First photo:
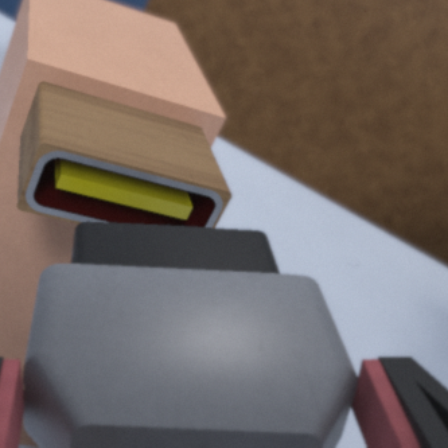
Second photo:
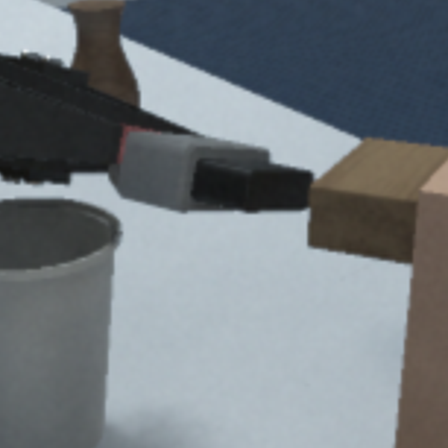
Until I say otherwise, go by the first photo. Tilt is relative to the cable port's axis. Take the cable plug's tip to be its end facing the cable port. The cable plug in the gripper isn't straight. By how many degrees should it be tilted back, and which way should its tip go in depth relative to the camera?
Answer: 5°, tip toward the camera

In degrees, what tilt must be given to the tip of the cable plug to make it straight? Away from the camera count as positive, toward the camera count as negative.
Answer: -5°

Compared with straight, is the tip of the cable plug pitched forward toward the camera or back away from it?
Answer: The tip is pitched back away from the camera.

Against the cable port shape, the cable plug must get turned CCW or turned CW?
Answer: CW

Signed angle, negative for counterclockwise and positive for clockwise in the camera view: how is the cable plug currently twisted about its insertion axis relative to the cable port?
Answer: -17°

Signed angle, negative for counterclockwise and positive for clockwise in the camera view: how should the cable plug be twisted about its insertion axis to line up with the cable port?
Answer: 17°

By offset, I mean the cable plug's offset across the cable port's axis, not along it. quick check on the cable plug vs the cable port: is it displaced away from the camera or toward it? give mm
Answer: away from the camera, 3 mm

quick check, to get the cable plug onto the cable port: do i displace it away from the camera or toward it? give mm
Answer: toward the camera, 3 mm

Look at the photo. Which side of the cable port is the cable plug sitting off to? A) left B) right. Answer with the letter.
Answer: B

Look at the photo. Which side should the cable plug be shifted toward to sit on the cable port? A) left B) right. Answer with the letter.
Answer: A

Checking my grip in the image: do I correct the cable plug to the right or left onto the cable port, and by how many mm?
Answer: Left, 4 mm

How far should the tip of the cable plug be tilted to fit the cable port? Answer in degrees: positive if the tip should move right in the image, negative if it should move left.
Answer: -6°

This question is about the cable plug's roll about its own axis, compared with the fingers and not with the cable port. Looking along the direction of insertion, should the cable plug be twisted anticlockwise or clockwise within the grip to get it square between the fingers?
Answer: anticlockwise

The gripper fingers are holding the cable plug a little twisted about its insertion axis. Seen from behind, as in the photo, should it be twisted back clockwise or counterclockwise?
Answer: Counterclockwise
